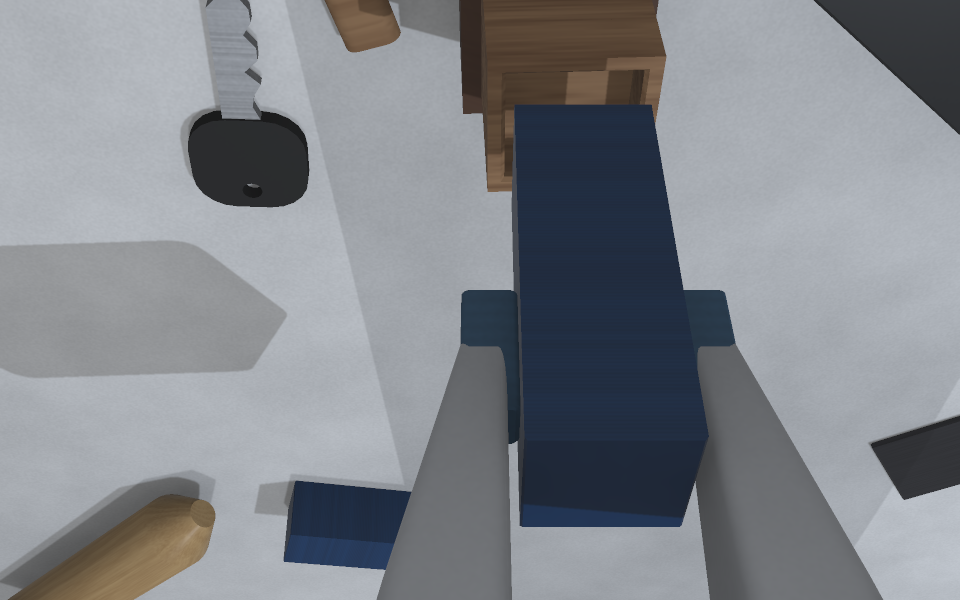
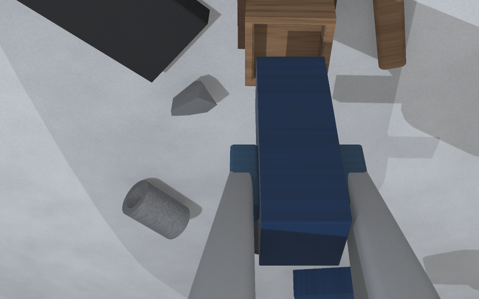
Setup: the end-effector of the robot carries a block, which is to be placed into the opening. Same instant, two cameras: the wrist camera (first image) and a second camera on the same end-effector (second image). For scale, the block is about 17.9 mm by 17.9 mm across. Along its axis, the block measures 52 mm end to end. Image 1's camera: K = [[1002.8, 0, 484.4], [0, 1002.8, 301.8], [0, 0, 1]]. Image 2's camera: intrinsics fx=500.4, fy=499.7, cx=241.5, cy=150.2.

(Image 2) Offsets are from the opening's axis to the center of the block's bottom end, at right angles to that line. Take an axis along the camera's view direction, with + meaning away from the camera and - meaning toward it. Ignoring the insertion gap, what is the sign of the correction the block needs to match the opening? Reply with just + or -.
-

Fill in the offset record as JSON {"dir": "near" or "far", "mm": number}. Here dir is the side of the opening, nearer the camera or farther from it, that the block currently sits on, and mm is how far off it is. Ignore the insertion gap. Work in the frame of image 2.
{"dir": "far", "mm": 2.6}

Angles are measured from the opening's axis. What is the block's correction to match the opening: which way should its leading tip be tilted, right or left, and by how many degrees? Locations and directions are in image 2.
Right, 2 degrees

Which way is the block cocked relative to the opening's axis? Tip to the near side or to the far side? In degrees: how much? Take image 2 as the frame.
near side, 1°

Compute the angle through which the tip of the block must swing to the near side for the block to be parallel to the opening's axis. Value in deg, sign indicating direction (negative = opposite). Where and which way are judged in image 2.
-1
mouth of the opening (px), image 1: (571, 128)
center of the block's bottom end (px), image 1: (578, 155)
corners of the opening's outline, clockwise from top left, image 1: (506, 76), (645, 72), (630, 175), (504, 179)
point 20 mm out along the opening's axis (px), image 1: (586, 227)
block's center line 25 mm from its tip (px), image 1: (590, 292)
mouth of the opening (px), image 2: (287, 54)
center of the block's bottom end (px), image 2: (288, 81)
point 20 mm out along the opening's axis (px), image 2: (289, 102)
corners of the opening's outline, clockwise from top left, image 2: (254, 25), (325, 26), (317, 81), (253, 79)
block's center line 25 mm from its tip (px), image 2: (294, 149)
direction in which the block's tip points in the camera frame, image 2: [0.00, -0.76, 0.65]
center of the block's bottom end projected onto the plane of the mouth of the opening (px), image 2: (287, 61)
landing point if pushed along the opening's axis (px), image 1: (571, 114)

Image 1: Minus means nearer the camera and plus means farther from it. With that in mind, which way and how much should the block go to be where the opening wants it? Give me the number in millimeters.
+2.5 mm

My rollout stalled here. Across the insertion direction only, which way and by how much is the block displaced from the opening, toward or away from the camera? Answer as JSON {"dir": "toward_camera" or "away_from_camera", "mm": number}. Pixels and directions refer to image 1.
{"dir": "toward_camera", "mm": 2.5}
